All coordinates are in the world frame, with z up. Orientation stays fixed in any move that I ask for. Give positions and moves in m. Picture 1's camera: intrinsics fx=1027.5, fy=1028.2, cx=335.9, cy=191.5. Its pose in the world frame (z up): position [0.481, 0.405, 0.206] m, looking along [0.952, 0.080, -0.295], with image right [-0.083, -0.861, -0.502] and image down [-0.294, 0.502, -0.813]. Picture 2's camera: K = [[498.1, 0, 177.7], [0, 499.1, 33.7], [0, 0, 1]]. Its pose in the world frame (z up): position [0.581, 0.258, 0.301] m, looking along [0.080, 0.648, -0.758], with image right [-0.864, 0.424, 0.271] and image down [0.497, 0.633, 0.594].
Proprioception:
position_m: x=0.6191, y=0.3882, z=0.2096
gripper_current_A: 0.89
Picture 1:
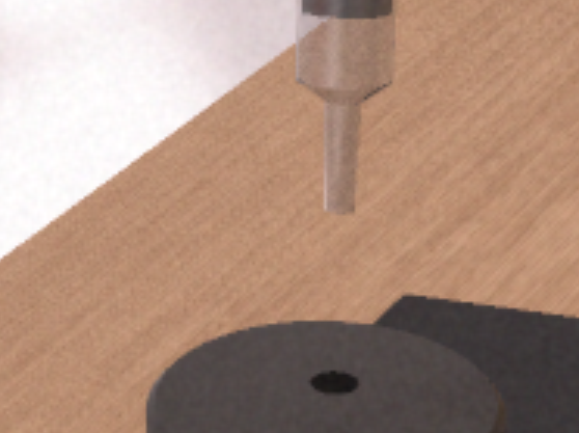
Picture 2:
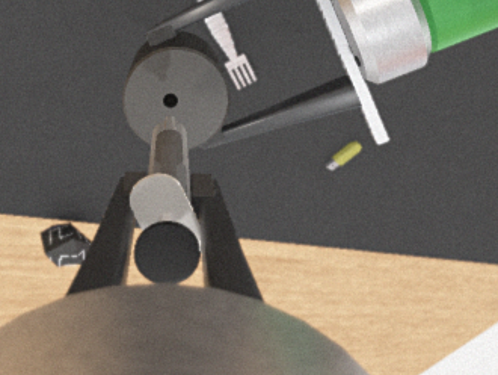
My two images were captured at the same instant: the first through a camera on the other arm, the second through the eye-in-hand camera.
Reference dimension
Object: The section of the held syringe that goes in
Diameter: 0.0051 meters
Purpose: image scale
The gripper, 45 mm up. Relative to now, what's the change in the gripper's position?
x=0.0000, y=0.0000, z=0.0450
